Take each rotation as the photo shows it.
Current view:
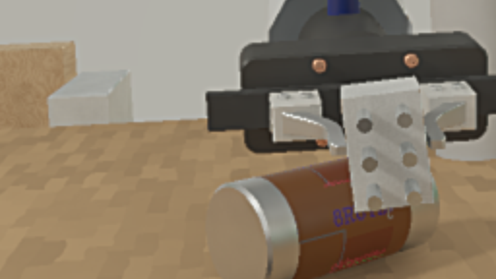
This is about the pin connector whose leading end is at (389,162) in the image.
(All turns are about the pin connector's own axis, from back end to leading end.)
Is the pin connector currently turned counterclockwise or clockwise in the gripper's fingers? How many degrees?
Counterclockwise, 5°
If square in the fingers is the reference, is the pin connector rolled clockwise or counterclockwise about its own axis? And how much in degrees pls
Counterclockwise, 5°
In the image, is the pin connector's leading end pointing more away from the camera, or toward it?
Toward
